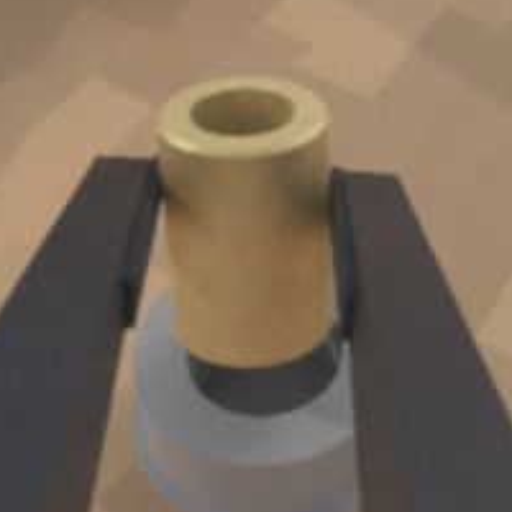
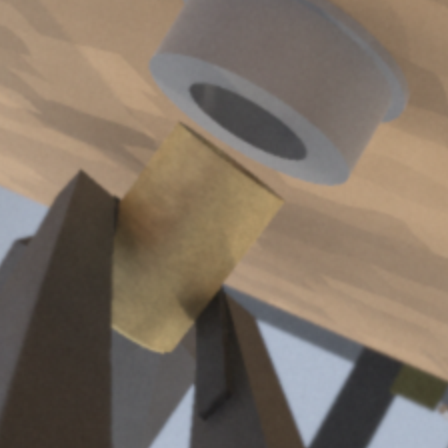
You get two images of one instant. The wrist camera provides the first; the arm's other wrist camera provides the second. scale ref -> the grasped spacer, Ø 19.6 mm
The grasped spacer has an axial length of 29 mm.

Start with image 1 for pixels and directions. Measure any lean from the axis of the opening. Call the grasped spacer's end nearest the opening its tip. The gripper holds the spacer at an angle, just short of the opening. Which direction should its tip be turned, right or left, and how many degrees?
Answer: Right, 4 degrees
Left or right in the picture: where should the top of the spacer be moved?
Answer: Left
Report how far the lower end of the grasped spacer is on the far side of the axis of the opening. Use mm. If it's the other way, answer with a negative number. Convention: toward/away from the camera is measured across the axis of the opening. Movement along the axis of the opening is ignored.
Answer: +0.4
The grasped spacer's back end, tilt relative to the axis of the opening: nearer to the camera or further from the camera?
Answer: Further
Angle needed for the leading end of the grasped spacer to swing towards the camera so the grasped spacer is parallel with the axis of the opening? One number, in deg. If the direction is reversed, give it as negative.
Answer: -18
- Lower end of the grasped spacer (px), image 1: (253, 319)
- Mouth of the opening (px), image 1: (264, 350)
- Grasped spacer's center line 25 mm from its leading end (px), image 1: (243, 140)
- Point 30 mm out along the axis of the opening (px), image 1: (243, 190)
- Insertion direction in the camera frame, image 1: [0.05, 0.65, 0.76]
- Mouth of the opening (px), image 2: (247, 122)
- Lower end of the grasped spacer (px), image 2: (231, 161)
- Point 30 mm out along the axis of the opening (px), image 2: (144, 297)
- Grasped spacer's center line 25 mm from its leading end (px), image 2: (132, 295)
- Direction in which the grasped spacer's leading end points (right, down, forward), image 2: [0.60, -0.79, -0.16]
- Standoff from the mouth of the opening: 6.1 mm
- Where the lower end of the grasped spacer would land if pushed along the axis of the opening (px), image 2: (252, 126)
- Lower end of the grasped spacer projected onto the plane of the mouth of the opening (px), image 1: (257, 349)
